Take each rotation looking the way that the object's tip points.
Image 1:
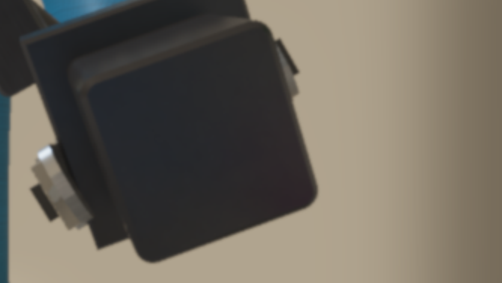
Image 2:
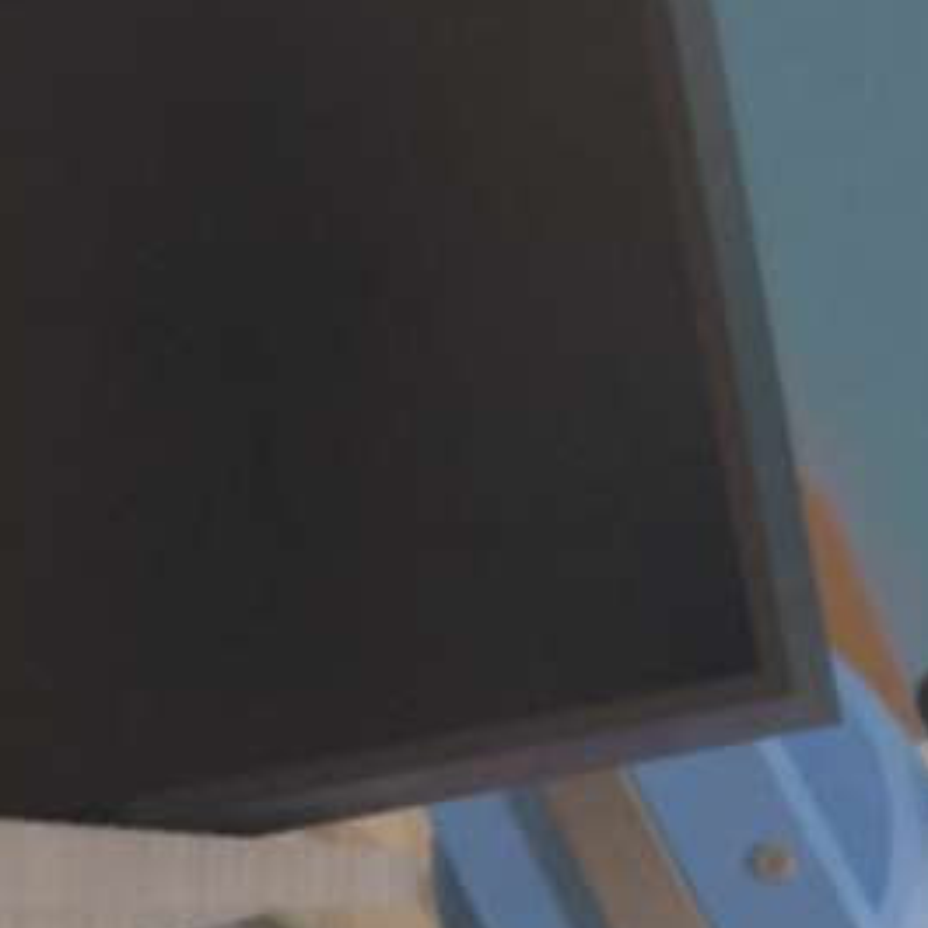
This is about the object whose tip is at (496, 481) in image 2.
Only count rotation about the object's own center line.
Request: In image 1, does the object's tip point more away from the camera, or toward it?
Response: Toward

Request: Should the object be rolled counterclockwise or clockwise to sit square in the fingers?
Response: Clockwise
